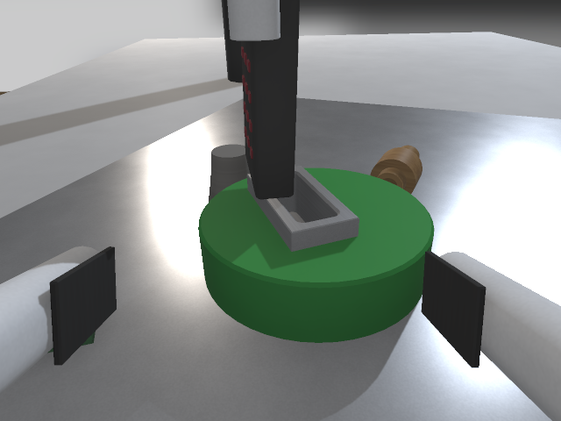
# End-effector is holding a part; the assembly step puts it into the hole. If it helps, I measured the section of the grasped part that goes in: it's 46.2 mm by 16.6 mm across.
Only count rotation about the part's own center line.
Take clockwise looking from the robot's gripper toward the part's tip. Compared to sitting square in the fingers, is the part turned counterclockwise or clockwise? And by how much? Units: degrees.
Counterclockwise, 13°
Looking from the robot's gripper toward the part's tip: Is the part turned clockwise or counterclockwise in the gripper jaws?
Counterclockwise
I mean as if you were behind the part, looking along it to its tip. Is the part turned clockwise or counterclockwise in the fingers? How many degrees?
Counterclockwise, 13°
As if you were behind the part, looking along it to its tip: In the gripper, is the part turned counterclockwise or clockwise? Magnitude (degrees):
Counterclockwise, 13°
